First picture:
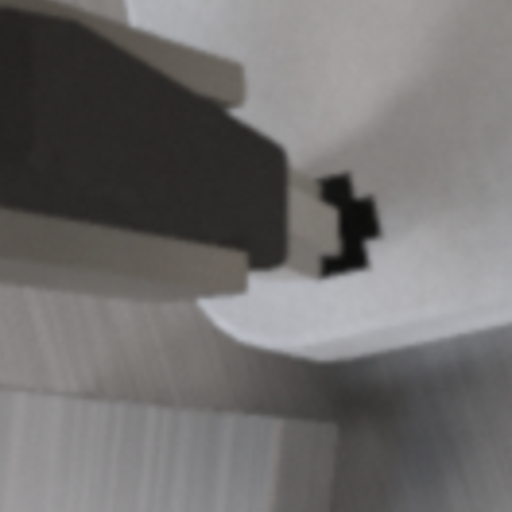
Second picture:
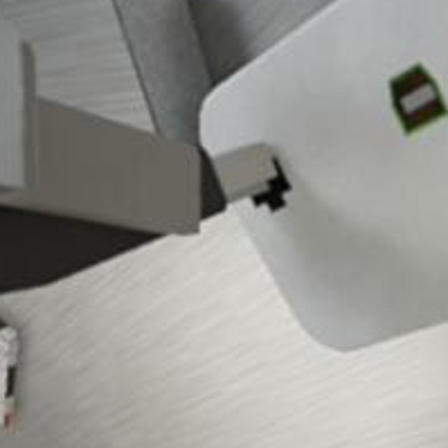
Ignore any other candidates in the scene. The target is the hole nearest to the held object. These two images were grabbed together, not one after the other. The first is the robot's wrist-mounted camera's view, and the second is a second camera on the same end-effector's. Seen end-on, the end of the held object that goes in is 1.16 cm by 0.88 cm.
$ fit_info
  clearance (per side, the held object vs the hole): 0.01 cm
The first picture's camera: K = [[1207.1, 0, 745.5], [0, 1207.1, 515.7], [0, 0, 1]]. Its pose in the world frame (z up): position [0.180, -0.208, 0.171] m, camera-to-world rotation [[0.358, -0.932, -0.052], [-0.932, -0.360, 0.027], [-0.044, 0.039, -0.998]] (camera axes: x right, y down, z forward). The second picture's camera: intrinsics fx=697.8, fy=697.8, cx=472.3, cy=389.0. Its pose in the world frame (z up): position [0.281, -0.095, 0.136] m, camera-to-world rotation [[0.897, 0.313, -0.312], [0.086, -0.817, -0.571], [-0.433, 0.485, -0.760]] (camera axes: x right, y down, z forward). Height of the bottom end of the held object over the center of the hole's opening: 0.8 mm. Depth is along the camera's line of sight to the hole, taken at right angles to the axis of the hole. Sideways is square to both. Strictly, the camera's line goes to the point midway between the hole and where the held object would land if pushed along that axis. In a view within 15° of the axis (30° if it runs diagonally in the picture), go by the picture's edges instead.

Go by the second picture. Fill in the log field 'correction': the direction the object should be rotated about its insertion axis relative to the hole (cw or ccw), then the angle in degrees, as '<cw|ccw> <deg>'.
ccw 12

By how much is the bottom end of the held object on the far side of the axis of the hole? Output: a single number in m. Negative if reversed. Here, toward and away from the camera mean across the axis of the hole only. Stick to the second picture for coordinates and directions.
0.001

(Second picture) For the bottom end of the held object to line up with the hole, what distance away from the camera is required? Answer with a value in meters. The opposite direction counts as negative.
-0.001

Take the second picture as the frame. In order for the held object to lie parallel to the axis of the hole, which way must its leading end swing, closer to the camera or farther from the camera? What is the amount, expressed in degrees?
0 degrees
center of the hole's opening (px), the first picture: [333, 226]
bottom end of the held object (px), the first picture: [293, 233]
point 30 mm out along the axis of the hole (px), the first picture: [211, 162]
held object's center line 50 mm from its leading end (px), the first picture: [26, 113]
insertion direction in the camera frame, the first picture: [0.04, -0.04, 1.00]
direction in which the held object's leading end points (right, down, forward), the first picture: [0.04, -0.05, 1.00]
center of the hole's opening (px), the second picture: [265, 183]
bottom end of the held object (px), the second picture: [250, 162]
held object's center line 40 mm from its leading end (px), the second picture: [74, 225]
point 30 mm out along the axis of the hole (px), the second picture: [147, 229]
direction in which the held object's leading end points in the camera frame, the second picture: [0.44, -0.49, 0.75]
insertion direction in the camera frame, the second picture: [0.43, -0.49, 0.76]
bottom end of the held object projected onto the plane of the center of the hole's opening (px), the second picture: [253, 161]
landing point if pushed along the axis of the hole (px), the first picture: [296, 234]

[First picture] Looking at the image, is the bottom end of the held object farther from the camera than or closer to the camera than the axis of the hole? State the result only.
farther

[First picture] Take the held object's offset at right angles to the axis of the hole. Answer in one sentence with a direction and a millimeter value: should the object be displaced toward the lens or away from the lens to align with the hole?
It should be displaced 4 mm toward the lens.
